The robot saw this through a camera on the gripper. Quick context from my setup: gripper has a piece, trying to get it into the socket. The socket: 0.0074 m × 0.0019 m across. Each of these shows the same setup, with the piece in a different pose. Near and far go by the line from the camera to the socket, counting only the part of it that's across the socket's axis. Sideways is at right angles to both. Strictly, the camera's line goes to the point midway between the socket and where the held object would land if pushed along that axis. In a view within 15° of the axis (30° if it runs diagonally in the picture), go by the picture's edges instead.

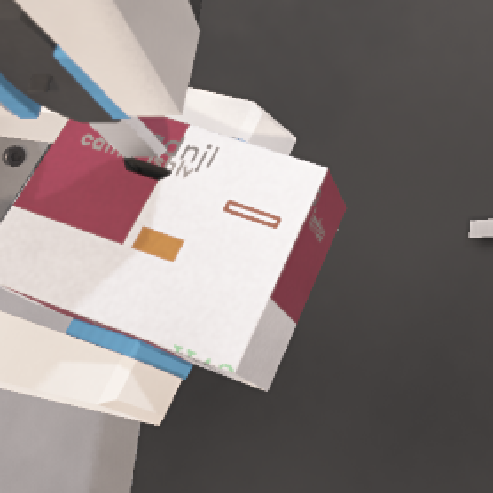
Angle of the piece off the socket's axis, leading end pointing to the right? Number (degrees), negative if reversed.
0.3

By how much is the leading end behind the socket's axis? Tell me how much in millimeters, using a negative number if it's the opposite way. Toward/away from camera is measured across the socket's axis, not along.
1.1

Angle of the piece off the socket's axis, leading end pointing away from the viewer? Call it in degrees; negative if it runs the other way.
0.0

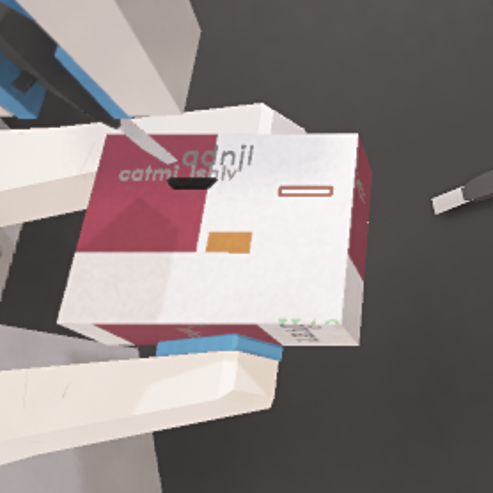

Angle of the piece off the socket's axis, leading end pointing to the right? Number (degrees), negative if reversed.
5.4

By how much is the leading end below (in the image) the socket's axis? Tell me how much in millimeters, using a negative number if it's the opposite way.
-0.7

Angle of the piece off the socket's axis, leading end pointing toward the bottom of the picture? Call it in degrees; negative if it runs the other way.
0.0

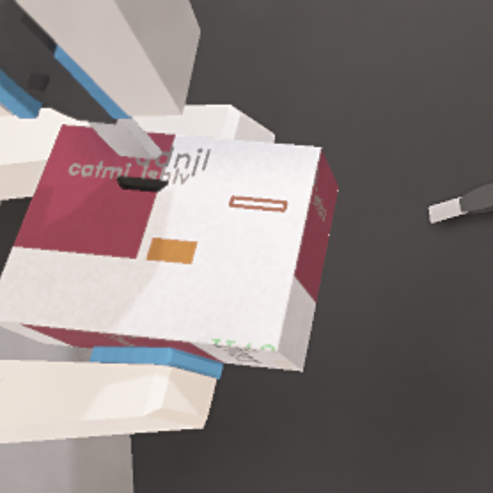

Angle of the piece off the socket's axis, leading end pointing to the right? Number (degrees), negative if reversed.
-0.3

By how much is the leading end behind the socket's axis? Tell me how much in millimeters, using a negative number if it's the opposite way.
1.4

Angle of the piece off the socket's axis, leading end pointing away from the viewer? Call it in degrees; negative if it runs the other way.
0.5

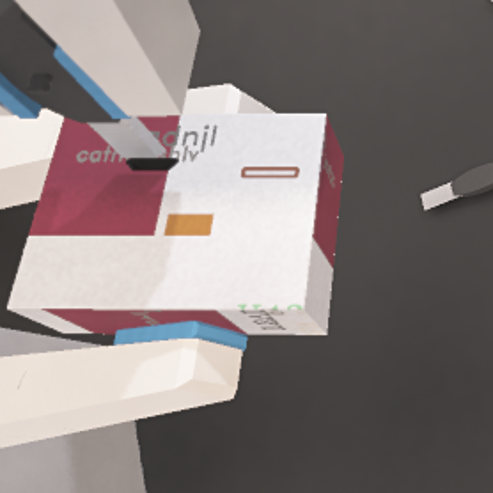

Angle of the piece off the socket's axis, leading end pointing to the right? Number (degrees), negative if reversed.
0.0

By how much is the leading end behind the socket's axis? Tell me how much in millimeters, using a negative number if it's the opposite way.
0.0

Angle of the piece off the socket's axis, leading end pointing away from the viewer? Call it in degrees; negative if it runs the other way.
0.0

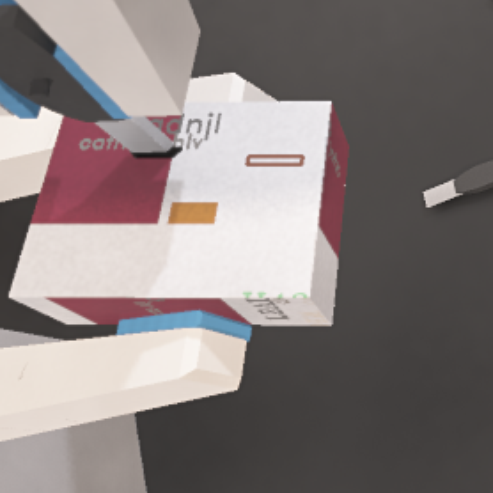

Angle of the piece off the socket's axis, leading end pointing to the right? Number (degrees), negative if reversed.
3.8

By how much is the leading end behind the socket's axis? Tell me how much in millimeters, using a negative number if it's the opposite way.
-0.1

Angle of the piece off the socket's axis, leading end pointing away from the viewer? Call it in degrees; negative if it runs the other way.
0.3
